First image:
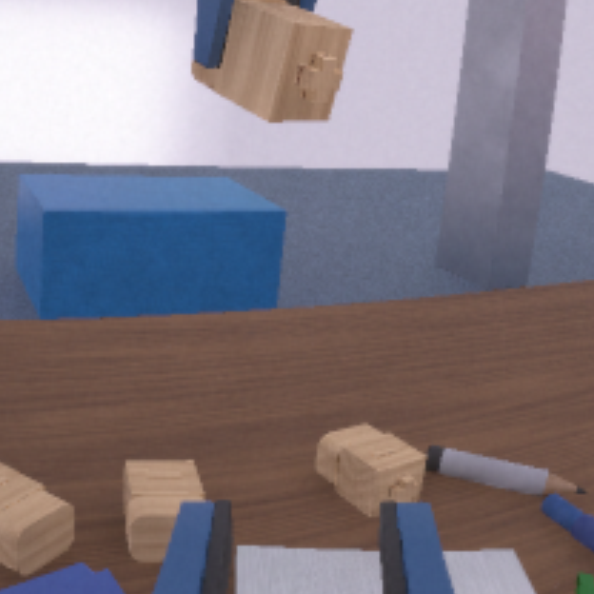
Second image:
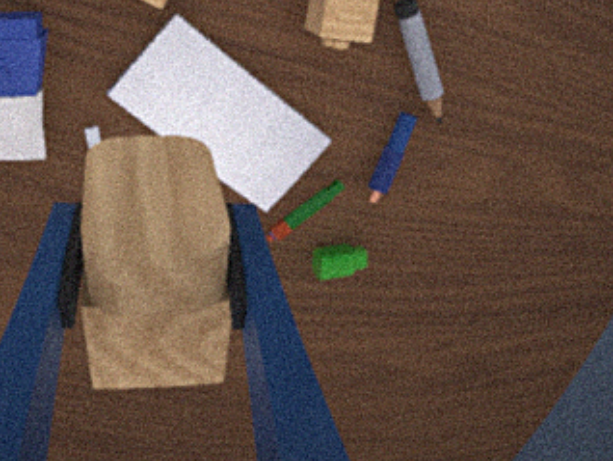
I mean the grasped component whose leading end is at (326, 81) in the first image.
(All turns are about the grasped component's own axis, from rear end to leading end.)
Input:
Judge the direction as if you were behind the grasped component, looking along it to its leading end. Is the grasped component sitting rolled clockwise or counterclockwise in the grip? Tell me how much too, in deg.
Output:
4 degrees counterclockwise
